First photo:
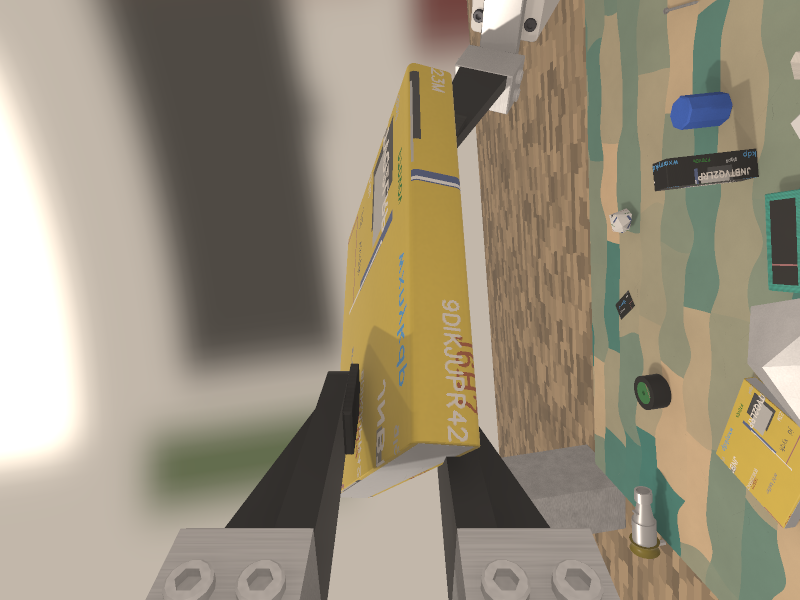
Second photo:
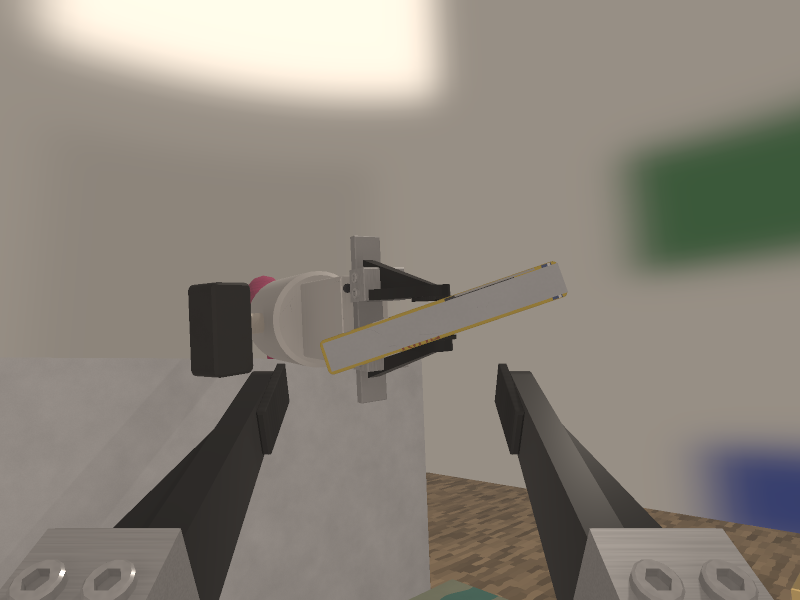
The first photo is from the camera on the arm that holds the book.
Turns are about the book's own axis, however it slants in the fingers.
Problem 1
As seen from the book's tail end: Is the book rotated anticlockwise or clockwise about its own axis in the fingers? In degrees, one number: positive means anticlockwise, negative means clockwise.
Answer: -16
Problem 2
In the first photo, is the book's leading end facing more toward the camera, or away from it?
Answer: away
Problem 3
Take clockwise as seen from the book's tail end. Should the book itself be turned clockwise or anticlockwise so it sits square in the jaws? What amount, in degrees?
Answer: anticlockwise, 16°
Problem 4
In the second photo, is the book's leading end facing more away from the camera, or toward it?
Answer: toward
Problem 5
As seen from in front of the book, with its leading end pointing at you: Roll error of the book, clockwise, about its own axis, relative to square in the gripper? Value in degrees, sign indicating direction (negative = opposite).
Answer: -16
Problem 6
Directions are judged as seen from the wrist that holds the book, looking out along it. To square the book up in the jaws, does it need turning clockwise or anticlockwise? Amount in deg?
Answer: anticlockwise, 16°
